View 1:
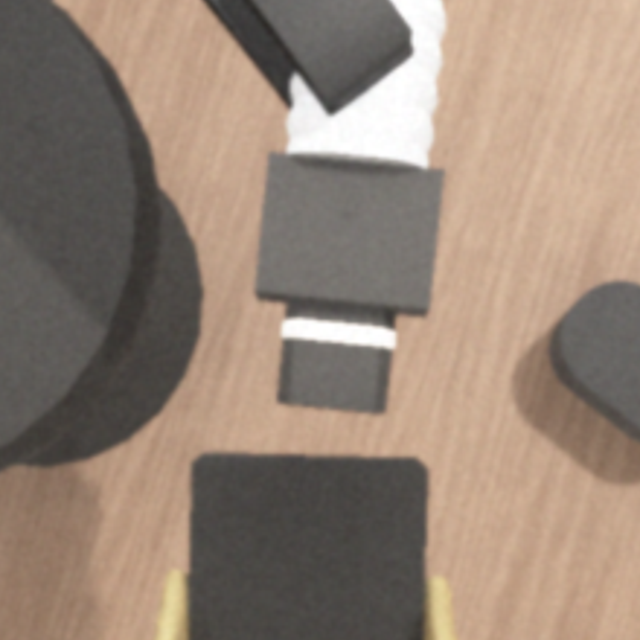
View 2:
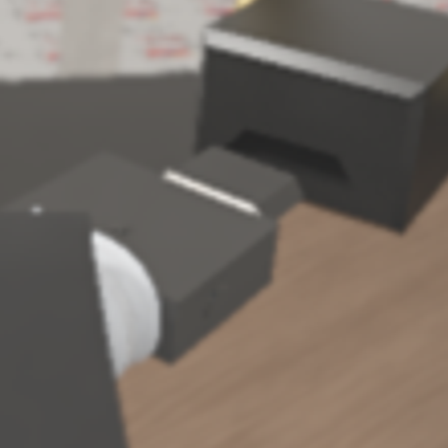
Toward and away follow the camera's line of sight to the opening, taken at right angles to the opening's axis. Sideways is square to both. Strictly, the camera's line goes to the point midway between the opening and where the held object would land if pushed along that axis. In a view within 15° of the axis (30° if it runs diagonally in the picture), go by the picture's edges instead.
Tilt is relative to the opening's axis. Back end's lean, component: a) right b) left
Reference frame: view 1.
a

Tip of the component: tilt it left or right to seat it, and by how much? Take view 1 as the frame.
Right by 5°

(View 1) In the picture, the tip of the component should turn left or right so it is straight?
right

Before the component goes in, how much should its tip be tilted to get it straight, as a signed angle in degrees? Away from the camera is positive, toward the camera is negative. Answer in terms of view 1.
+2°

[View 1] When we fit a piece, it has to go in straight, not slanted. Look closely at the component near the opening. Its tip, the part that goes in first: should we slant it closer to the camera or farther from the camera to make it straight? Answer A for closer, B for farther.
B

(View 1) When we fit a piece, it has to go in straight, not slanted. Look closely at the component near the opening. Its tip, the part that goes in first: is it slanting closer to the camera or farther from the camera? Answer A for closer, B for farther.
A

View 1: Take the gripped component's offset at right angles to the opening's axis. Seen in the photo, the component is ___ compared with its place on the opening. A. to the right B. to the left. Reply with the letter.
A

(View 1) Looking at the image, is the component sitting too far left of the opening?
No

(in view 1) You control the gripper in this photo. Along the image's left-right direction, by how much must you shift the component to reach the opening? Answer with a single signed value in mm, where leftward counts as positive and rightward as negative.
+2 mm
